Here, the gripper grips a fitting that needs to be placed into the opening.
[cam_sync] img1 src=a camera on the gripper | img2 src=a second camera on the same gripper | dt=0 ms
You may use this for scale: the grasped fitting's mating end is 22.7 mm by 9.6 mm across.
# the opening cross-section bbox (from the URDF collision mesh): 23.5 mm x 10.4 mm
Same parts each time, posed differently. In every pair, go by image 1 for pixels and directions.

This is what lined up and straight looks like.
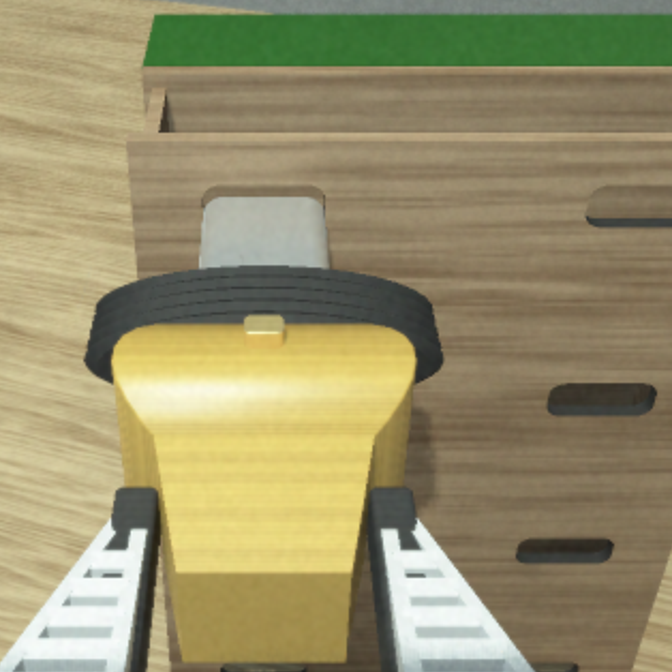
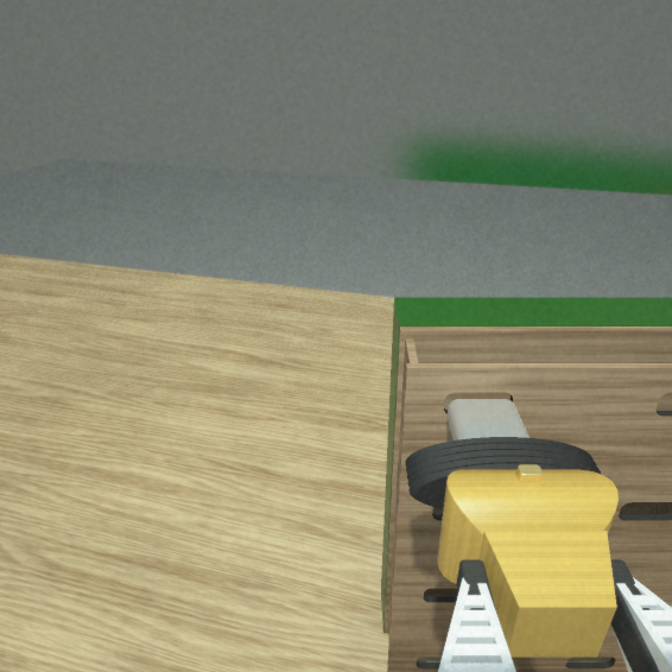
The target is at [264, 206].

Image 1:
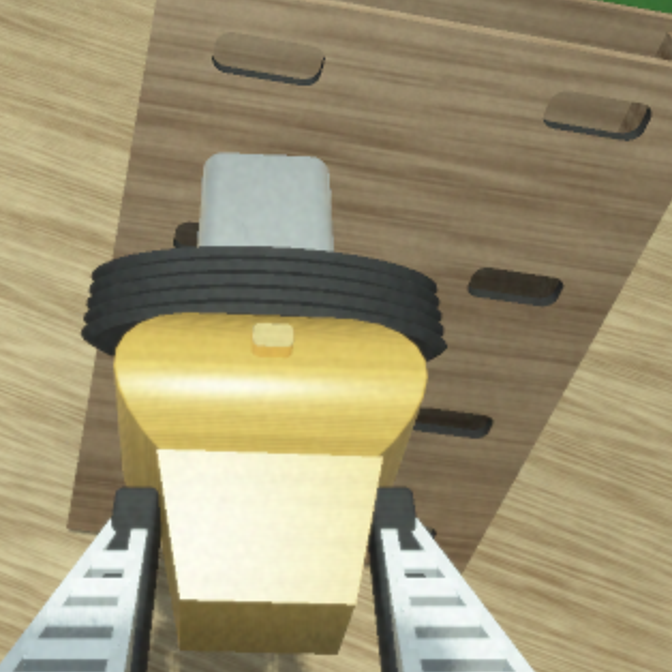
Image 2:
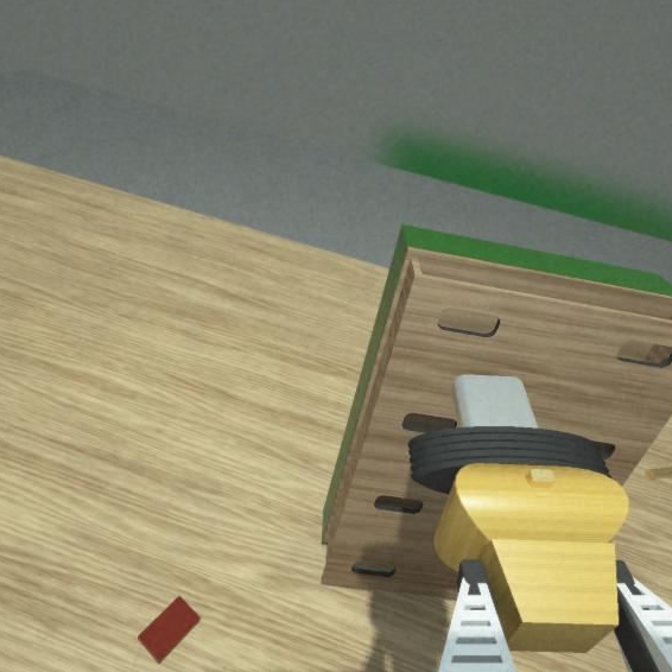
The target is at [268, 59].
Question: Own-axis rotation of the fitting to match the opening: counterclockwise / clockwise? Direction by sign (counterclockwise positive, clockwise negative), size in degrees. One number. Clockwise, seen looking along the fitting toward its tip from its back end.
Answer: -8
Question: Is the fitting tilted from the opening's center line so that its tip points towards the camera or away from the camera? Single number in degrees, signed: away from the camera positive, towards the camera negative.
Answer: -9
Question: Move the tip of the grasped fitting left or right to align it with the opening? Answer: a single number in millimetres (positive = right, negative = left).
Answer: 0.6
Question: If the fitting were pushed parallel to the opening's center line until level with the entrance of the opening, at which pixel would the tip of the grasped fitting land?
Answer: [265, 74]

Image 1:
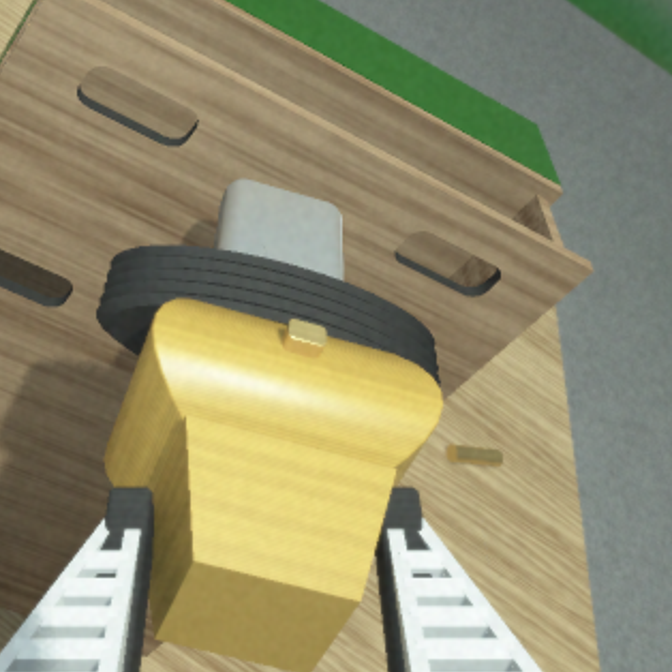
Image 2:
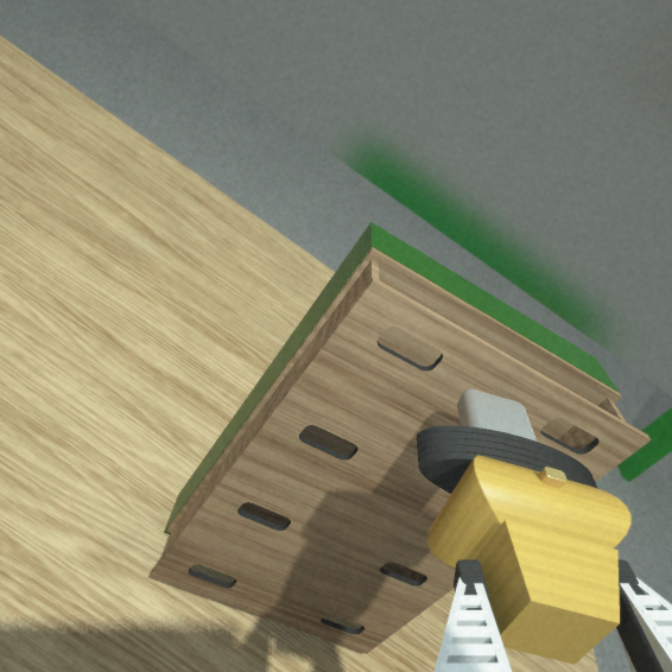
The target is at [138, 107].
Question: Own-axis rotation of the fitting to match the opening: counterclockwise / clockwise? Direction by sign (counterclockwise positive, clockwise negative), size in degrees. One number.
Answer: -15
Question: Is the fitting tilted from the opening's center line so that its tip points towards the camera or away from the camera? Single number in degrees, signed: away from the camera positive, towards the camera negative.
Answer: 0
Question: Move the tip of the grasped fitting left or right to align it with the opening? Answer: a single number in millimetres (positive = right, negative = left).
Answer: -29.1
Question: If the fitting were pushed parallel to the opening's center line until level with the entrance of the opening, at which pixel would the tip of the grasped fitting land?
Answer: [281, 175]

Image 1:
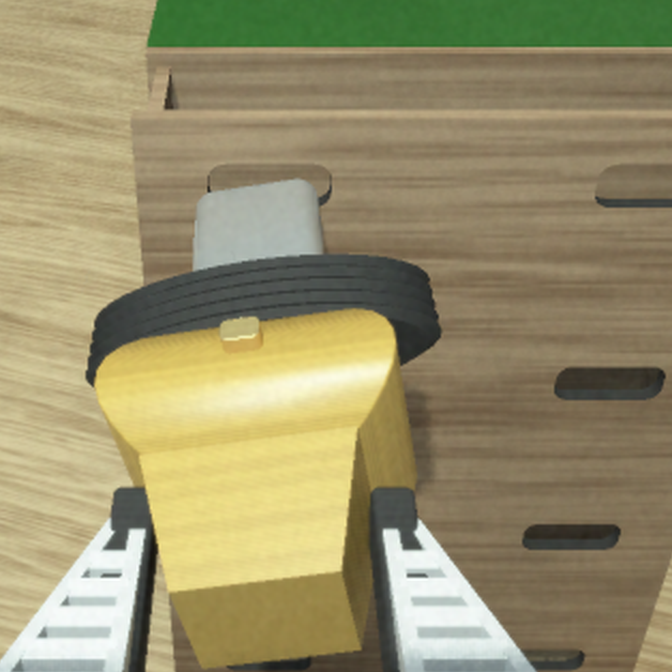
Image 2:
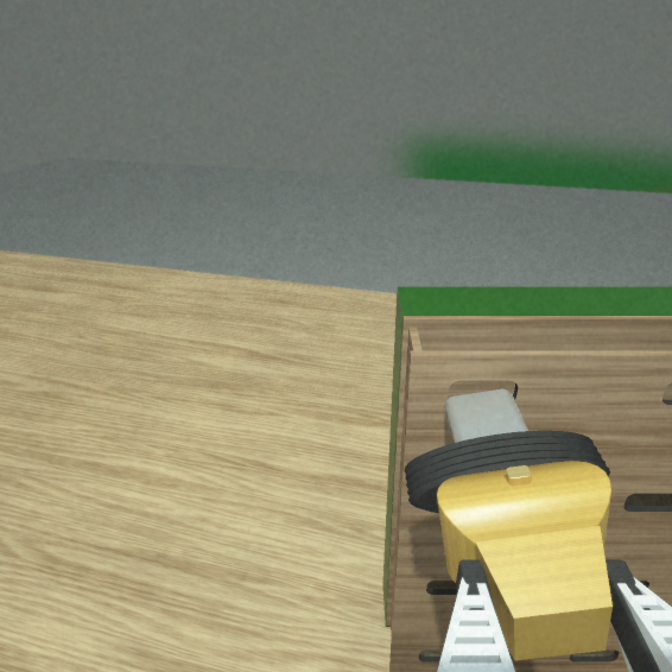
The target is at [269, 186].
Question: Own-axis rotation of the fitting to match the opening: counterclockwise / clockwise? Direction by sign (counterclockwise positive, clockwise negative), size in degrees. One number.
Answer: -10
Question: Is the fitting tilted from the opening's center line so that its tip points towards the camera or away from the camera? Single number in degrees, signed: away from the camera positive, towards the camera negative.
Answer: -3
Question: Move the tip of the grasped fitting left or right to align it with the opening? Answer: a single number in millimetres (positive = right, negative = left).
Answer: 2.2
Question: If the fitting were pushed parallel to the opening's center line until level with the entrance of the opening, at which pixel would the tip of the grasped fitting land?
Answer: [257, 193]

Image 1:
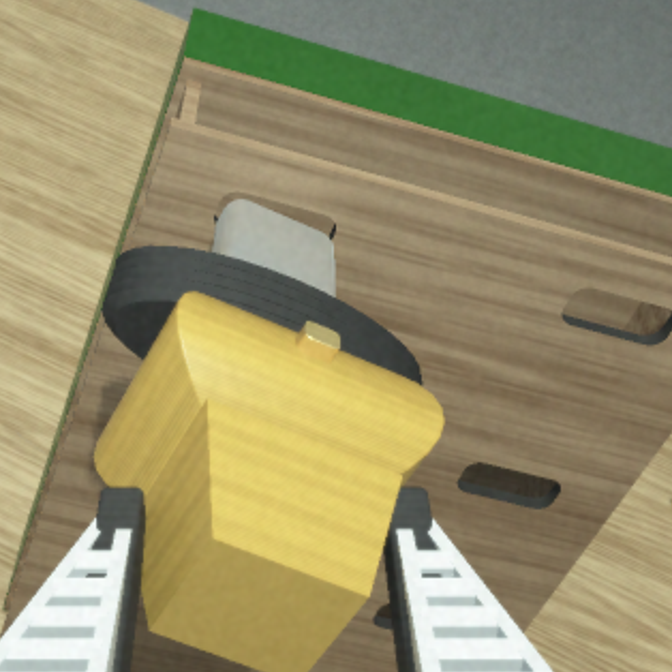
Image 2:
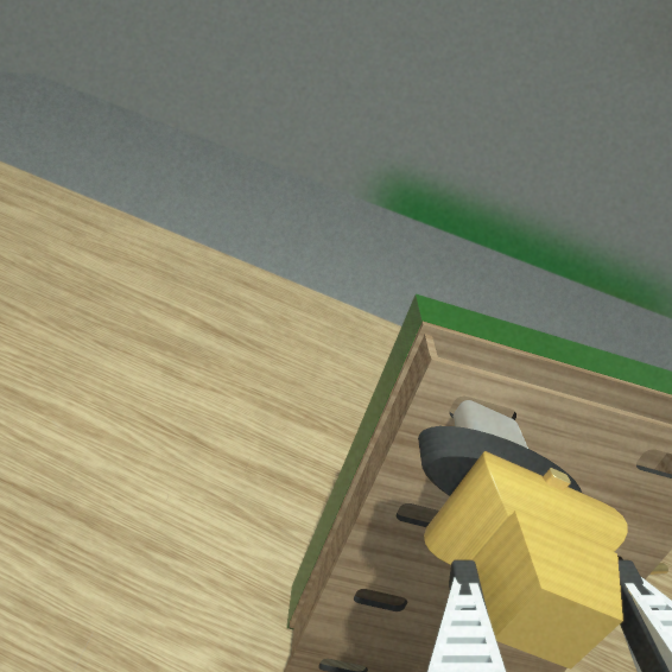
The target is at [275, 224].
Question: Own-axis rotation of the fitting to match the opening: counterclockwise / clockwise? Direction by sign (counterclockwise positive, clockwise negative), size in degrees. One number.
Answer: 8
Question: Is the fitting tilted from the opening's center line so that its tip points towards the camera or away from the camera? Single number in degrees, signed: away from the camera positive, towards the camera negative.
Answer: 2
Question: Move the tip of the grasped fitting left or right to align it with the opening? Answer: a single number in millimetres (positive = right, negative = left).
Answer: 0.0
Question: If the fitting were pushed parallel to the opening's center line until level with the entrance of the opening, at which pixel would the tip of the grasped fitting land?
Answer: [275, 223]
